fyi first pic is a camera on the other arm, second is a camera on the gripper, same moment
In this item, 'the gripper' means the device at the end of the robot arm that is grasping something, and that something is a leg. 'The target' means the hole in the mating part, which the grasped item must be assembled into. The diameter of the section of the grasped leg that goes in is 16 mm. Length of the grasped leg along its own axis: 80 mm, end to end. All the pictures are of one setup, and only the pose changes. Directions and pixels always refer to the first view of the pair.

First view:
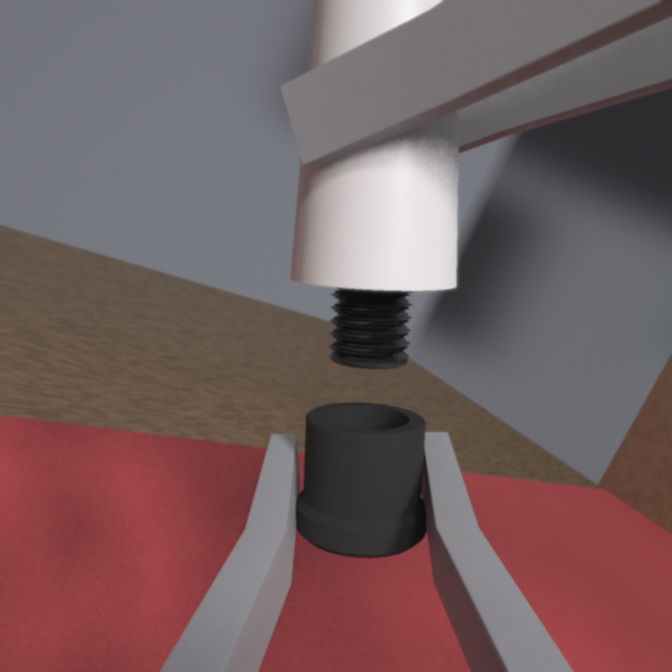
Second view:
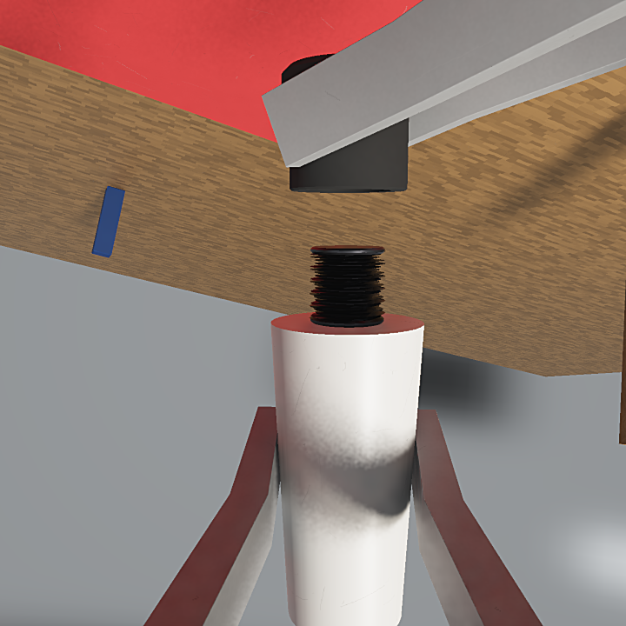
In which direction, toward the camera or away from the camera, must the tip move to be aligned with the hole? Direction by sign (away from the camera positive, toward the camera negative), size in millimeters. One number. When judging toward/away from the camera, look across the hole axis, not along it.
0.0
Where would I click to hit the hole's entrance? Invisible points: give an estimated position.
(365, 417)

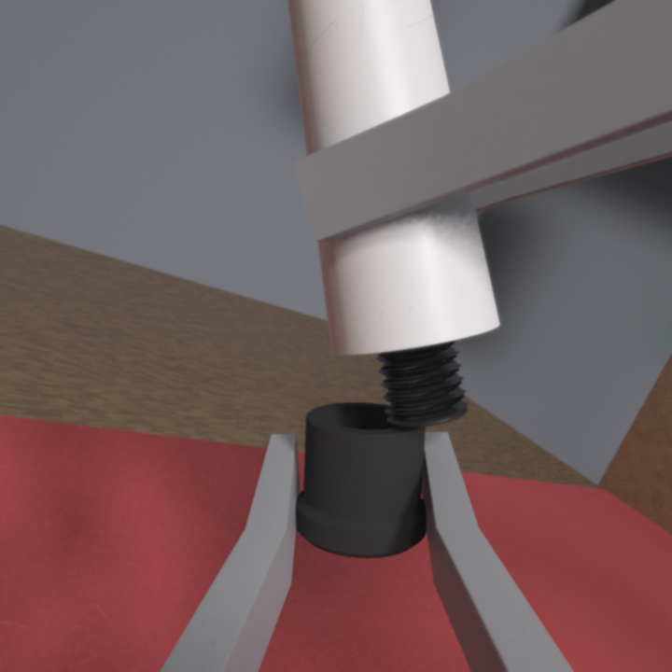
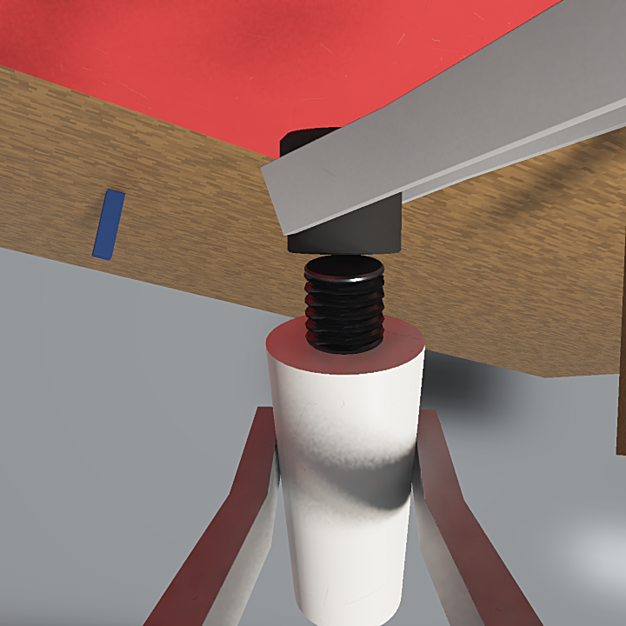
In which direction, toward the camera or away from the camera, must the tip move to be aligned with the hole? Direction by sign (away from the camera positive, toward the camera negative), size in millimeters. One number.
+4.1
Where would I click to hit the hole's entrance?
(365, 417)

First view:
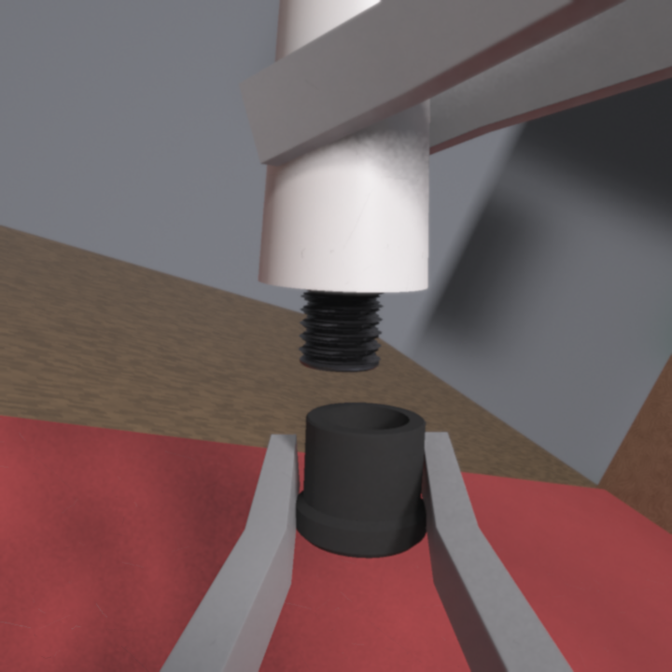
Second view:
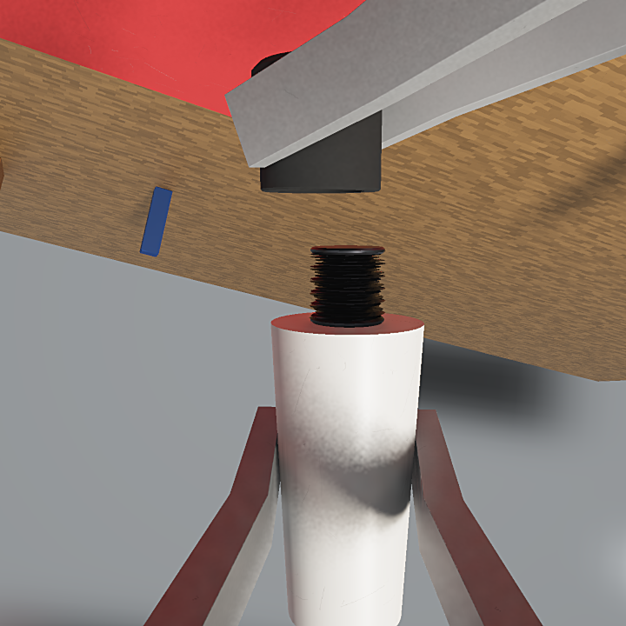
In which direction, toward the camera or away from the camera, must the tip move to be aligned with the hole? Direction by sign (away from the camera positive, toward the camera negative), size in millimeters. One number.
+3.3
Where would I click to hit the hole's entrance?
(365, 417)

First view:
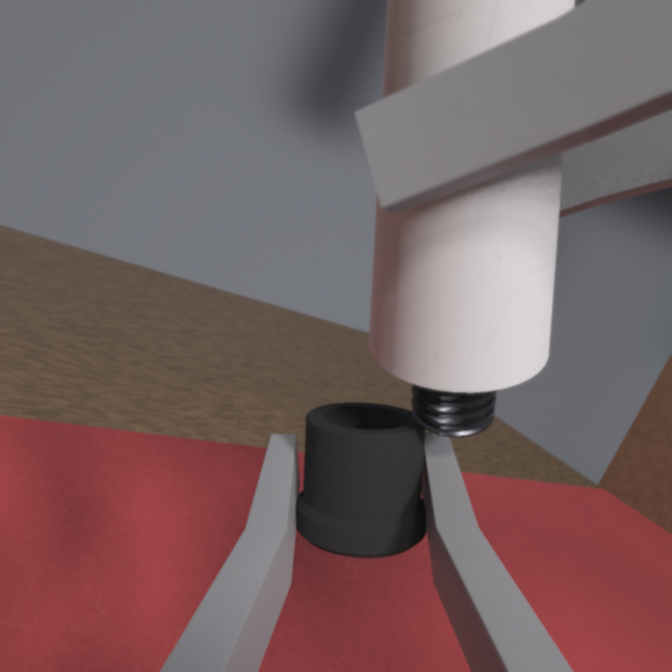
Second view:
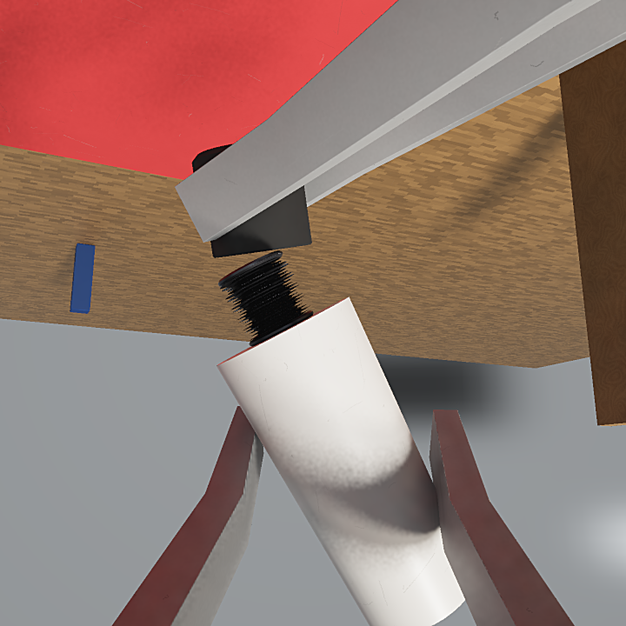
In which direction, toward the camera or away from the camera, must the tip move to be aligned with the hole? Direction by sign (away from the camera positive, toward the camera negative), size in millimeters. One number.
+3.3
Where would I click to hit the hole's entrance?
(365, 417)
